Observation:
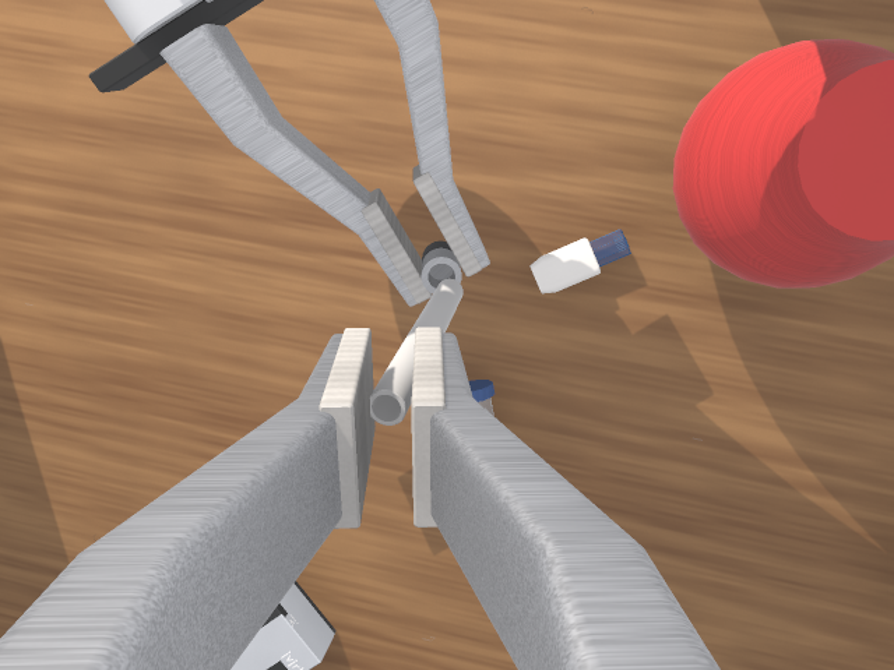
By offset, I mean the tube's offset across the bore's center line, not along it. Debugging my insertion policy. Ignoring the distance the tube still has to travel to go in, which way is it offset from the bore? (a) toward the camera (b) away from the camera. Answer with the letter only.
b
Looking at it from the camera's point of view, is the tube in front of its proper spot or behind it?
behind
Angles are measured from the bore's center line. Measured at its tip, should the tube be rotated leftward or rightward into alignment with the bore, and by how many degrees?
Leftward, 11.1°
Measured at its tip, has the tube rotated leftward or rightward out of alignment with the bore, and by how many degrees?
Rightward, 11.1°
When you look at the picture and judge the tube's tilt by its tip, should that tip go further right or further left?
The tip should go further left.
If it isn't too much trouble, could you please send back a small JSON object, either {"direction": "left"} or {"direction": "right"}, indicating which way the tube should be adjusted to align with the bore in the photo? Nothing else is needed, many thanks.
{"direction": "left"}
